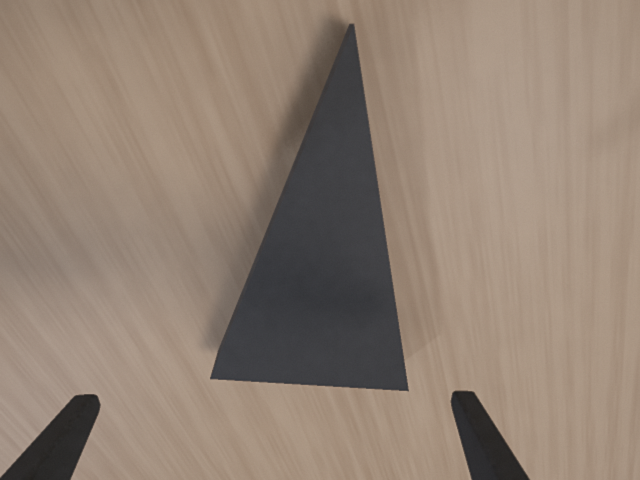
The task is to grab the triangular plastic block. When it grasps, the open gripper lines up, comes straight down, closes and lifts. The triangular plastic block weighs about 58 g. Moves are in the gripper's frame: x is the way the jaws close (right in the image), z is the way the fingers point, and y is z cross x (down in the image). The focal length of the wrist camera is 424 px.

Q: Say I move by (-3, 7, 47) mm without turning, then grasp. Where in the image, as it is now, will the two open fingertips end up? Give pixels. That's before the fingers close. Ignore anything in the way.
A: (154, 311) and (404, 309)

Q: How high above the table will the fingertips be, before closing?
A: 3 mm

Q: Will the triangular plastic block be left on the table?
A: No
